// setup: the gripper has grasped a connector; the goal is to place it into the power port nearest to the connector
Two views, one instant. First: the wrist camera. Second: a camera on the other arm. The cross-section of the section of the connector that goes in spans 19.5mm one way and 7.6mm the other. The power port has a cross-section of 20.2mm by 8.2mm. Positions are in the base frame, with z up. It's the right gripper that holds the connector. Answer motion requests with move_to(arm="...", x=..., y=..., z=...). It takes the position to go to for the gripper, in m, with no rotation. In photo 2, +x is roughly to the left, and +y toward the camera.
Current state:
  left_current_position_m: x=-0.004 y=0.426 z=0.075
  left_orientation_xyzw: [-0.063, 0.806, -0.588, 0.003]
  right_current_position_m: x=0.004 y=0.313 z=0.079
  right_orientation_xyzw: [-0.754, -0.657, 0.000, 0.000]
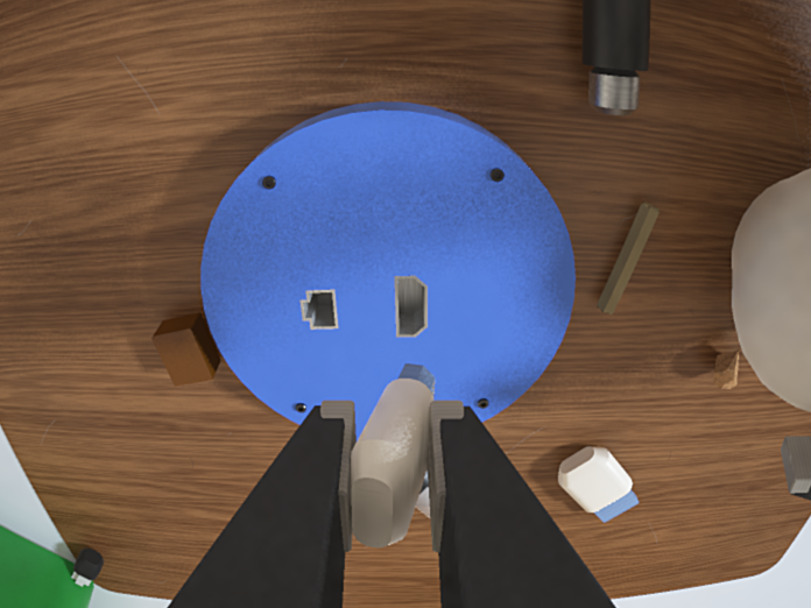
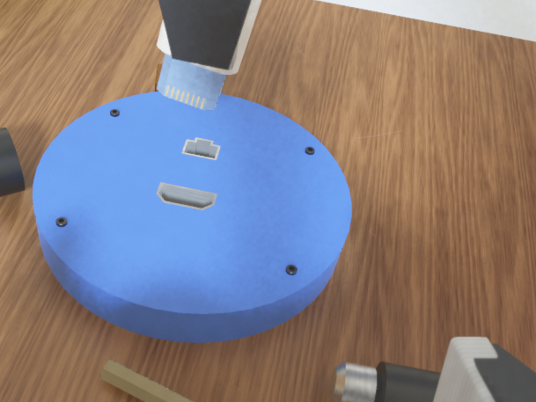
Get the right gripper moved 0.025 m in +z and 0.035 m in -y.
move_to(arm="right", x=0.004, y=0.278, z=0.104)

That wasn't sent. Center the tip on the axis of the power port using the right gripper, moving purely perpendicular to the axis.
move_to(arm="right", x=0.002, y=0.313, z=0.079)
